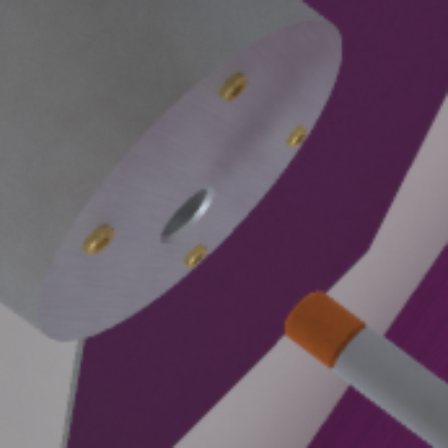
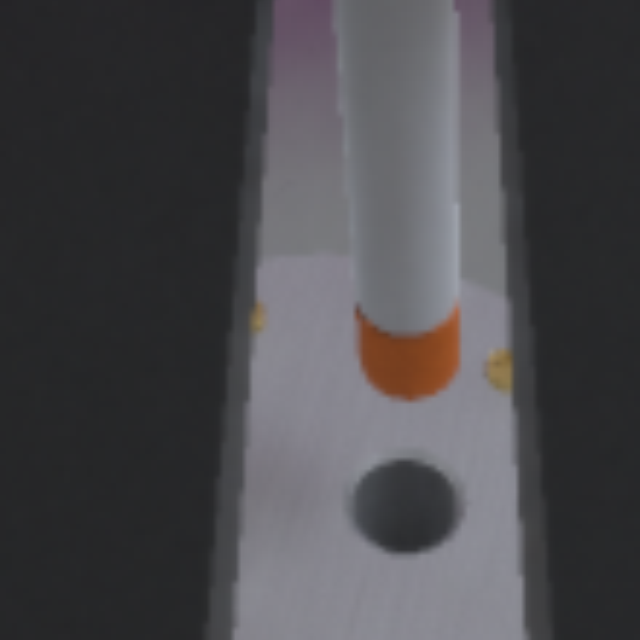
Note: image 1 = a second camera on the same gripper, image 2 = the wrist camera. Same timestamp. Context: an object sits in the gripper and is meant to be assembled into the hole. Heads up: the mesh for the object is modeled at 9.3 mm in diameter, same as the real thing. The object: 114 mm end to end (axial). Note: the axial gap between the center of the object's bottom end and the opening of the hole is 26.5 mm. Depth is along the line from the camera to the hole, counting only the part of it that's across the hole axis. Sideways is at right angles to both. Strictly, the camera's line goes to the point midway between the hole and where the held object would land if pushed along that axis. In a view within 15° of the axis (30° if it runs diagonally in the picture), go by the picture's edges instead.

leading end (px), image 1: [300, 310]
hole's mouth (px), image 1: [188, 215]
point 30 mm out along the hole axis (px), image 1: [324, 316]
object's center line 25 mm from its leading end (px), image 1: [415, 396]
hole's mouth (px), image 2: [404, 499]
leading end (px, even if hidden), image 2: [410, 360]
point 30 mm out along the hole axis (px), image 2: [408, 302]
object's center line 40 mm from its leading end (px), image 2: [398, 82]
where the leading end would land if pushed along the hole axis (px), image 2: [406, 533]
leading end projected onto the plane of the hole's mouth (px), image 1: [176, 218]
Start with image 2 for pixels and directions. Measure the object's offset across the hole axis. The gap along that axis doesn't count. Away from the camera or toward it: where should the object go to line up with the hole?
Away from it
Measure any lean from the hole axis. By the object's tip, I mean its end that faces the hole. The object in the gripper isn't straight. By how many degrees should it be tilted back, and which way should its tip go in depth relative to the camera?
6°, tip toward the camera
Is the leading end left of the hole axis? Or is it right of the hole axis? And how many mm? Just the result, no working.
0 mm
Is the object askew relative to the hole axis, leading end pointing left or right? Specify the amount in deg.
right, 2°
